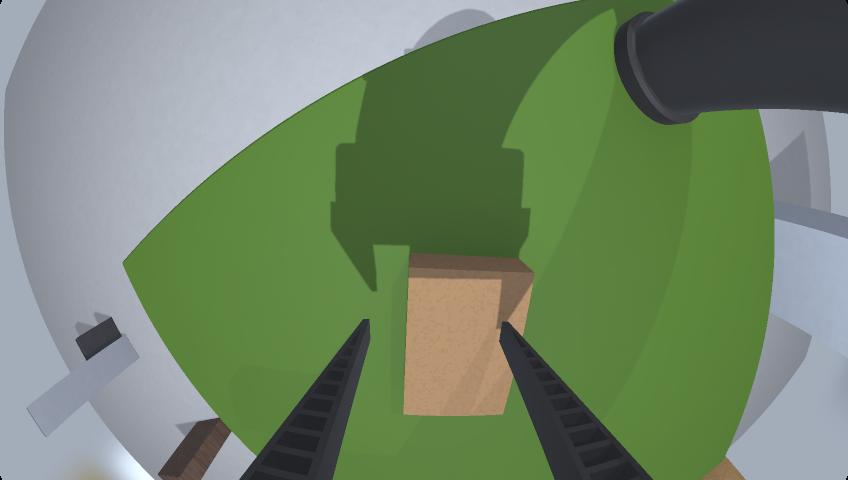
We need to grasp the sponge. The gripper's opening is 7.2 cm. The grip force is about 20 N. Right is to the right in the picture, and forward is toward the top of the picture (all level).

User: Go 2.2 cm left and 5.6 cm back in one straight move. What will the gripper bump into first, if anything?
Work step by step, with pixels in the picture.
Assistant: Path of the gripper's tip: (436, 331) to (398, 406)
Height above the table: 3.9 cm to 4.0 cm
Nothing is in the way.
Answer: Nothing
